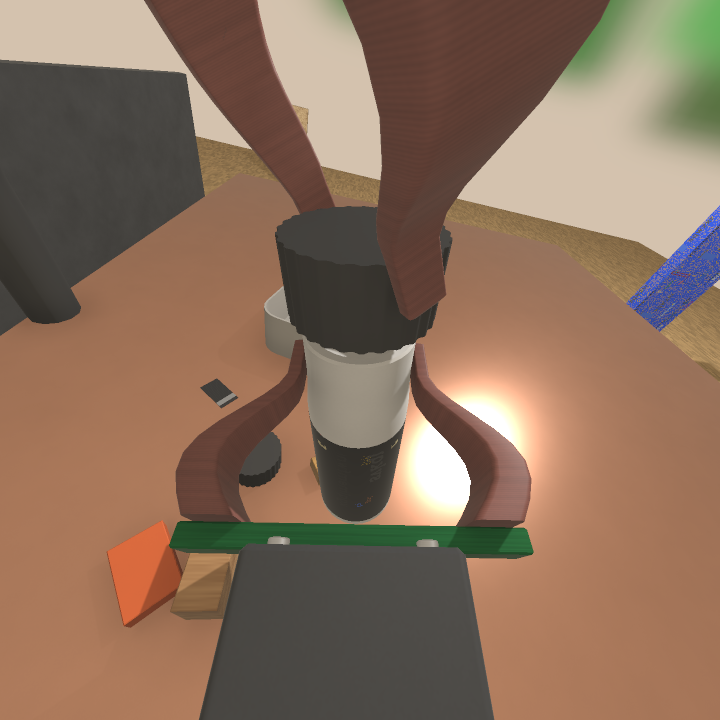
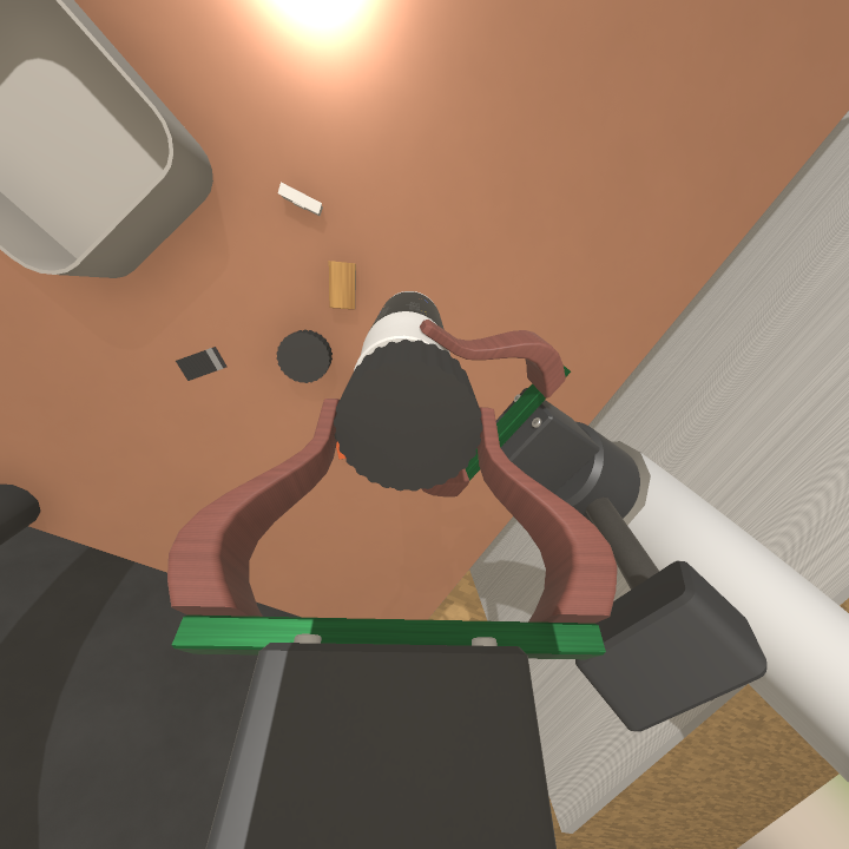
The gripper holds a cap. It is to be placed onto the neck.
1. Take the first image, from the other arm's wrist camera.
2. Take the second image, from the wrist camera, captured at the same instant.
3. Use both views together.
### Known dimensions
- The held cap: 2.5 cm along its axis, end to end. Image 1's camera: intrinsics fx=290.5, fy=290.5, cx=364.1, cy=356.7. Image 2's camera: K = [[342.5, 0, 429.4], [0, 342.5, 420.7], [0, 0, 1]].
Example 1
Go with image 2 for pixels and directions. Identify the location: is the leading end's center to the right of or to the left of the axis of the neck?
Right
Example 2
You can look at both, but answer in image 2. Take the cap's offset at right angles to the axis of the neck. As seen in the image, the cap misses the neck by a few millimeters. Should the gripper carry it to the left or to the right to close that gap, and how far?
To the left, 3 mm
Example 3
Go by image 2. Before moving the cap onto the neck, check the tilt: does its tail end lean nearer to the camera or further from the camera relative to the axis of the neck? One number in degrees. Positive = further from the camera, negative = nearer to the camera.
0
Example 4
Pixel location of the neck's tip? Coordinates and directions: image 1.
(359, 327)
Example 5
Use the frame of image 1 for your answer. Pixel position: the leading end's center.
(362, 307)
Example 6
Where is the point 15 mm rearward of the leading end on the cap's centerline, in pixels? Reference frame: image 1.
(363, 264)
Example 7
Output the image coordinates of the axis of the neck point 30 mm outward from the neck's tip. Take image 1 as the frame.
(361, 246)
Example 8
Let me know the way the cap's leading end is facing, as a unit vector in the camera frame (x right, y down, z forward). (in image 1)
[-0.03, 0.75, 0.66]
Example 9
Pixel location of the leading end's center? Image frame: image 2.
(410, 400)
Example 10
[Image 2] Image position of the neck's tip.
(403, 386)
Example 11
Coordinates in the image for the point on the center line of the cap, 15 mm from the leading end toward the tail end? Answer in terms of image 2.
(409, 418)
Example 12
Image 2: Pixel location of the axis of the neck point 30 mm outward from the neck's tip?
(399, 419)
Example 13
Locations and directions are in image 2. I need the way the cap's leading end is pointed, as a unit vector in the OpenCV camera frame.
[-0.03, -0.46, 0.89]
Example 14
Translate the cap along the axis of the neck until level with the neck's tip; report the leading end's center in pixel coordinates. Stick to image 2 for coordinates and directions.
(411, 390)
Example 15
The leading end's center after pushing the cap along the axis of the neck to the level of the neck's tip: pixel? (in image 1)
(361, 333)
